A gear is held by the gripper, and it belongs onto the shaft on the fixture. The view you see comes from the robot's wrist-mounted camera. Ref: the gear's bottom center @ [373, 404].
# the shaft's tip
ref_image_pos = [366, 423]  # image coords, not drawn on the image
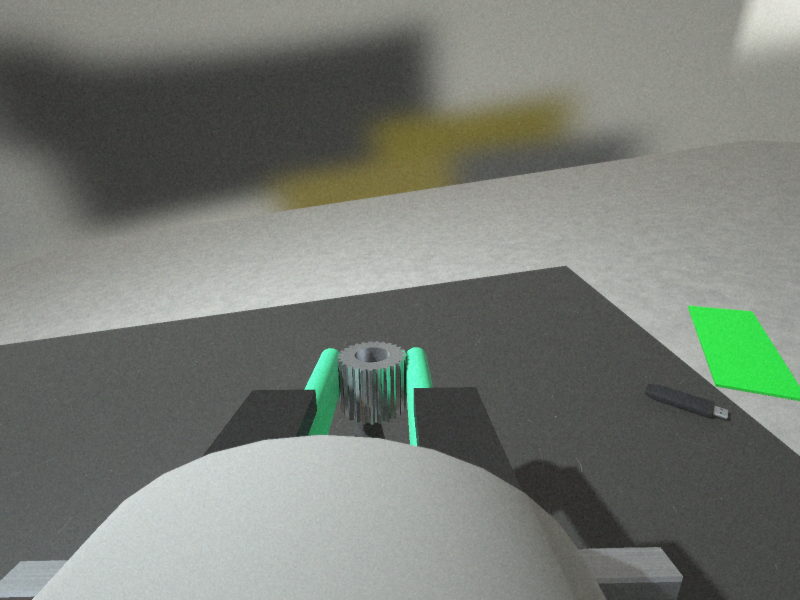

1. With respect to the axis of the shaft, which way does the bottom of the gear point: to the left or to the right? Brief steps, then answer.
Bottom at [373, 404]
20 mm back along its center line: [372, 361]
If it were straight, that would be at [364, 367]
The difference has a component of 9.0 px to the right
At about 2.46 px/mm, that's 9.0 / 2.46 = 3.7 mm
Its top leans asin(3.7 / 20) = 11° that way, so its bottom points to the left
Answer: Left
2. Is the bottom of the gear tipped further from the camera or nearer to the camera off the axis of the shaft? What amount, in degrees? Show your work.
If it were straight, the gear would be seen about 47° from end-on
It's seen about 57° from end-on
Its top leans 57 - 47 = 10° further from the camera, so its bottom points nearer to the camera
Answer: 10 degrees nearer
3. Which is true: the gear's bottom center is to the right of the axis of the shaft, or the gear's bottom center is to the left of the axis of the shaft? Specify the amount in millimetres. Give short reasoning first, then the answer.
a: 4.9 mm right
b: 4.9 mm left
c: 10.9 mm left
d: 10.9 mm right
Bottom at [373, 404], shaft at [366, 423]
Gap along the axis ≈ 11.0 mm
Pushed straight on, it lands at [378, 422]
Its miss has a component of 11.2 px to the right
Scale that way ≈ 2.27 px/mm
Offset = 11.2 / 2.27 = 4.9 mm
Answer: a
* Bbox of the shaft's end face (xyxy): [357, 415, 376, 431]
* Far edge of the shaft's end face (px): [365, 416]
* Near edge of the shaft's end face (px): [368, 430]
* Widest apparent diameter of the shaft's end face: 20 px
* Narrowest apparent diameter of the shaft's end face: 14 px
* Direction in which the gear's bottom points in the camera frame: [0.01, 0.96, 0.27]
